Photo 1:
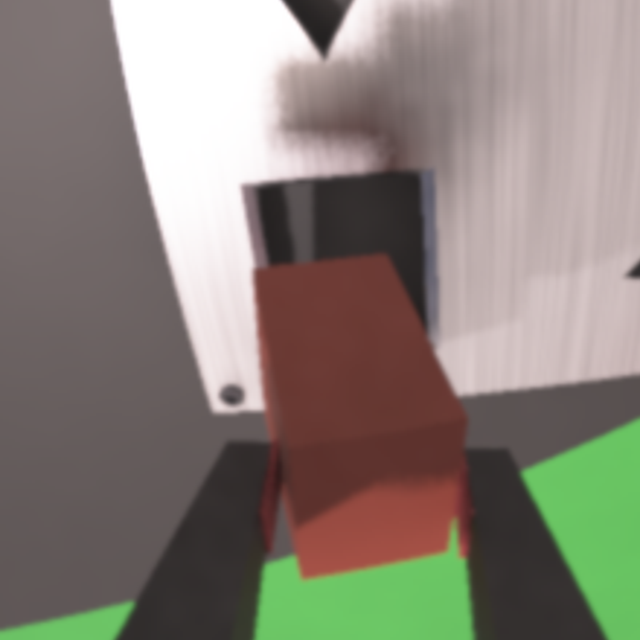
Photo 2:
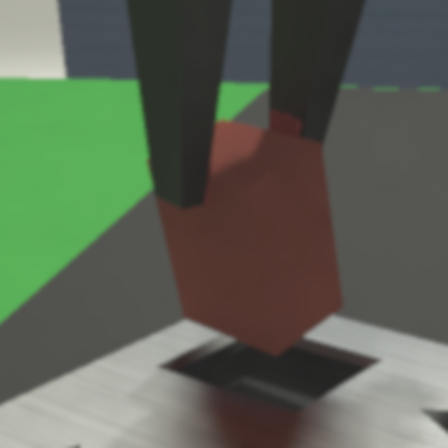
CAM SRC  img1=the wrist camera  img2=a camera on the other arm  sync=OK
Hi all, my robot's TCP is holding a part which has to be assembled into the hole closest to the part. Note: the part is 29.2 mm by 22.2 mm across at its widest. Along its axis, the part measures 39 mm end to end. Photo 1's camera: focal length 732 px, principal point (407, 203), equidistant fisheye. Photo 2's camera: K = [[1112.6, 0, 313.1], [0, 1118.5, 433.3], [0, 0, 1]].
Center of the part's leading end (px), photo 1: (321, 332)
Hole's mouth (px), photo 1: (346, 273)
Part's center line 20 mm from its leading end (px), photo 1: (346, 412)
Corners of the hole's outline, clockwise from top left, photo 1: (252, 192), (423, 178), (430, 342), (282, 353)
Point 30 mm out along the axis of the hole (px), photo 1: (348, 393)
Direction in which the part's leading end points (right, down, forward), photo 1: [-0.28, -0.46, 0.84]
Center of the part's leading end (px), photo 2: (263, 313)
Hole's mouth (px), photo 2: (269, 363)
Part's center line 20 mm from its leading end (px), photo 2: (248, 233)
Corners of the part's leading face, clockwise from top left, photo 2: (184, 318), (251, 274), (343, 307), (276, 356)
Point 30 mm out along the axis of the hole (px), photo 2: (265, 233)
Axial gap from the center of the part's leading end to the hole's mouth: 9.0 mm
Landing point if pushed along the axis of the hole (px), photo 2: (264, 349)
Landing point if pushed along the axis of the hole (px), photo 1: (322, 300)

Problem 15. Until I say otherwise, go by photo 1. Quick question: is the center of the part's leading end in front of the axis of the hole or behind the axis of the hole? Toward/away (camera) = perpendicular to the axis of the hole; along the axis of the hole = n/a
Behind

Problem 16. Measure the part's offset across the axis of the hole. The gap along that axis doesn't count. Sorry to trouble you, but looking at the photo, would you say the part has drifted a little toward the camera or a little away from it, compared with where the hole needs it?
away

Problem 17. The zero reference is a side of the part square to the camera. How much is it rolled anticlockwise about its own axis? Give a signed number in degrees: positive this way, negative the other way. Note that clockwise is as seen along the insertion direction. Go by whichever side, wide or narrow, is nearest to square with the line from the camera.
-12

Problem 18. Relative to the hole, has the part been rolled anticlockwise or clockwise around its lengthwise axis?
Clockwise

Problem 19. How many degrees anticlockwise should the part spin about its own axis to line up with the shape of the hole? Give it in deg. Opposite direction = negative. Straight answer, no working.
6

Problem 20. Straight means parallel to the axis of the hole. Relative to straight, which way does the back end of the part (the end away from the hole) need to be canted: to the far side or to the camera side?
Far side

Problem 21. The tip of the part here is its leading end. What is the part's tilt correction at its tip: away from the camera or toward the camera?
The tip needs 2° toward the camera.

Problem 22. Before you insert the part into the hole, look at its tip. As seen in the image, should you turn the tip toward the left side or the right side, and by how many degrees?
The right side, 12 degrees

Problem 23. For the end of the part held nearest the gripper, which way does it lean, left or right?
right

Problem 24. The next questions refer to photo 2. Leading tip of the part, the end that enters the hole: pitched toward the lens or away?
Away

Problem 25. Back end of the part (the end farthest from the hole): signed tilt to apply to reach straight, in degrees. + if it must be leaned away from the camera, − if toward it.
10°
